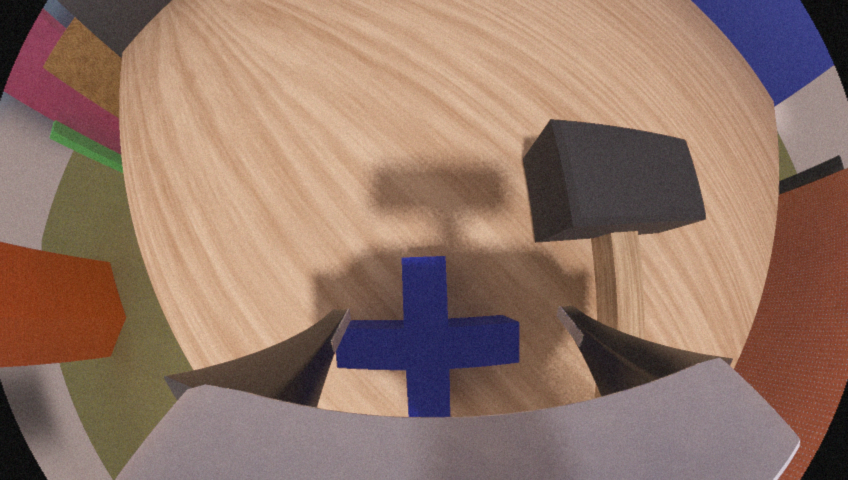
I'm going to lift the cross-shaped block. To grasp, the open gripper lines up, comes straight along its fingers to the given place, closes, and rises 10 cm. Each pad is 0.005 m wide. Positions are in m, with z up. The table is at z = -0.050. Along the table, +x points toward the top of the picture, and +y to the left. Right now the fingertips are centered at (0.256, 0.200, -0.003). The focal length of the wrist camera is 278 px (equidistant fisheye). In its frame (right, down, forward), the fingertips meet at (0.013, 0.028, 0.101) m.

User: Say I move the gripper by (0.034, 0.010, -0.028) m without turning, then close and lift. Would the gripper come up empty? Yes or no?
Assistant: Yes

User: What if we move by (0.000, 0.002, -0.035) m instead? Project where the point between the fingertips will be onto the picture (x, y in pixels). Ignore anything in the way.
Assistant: (447, 307)

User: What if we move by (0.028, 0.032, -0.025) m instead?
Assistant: (384, 249)

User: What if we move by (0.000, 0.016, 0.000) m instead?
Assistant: (415, 316)

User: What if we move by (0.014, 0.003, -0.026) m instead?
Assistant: (444, 279)

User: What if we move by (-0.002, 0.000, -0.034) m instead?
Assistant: (451, 311)

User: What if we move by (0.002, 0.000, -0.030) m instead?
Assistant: (451, 305)

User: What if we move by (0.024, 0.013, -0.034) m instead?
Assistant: (424, 259)

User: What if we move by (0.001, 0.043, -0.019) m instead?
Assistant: (359, 307)
